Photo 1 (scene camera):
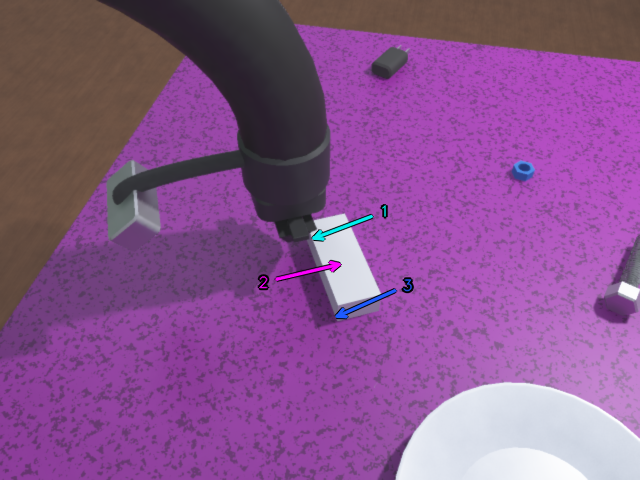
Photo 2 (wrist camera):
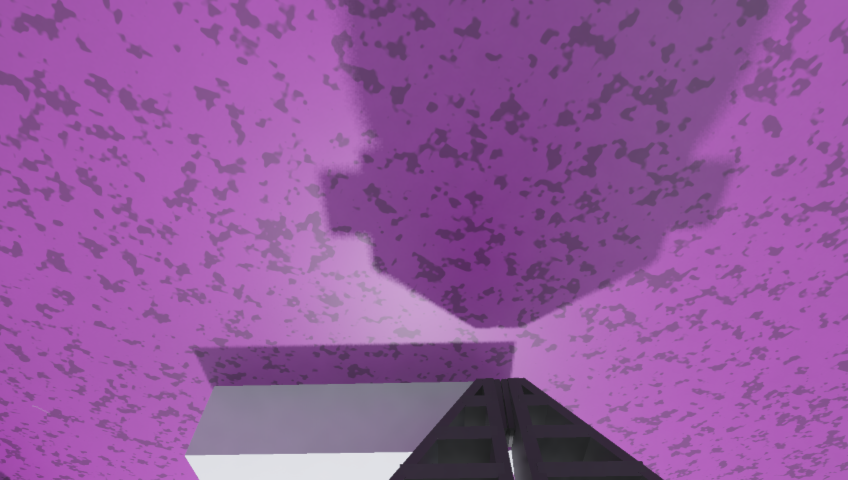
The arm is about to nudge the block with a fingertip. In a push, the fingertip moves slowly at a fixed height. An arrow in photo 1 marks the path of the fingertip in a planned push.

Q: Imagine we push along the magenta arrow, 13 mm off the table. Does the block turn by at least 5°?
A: No
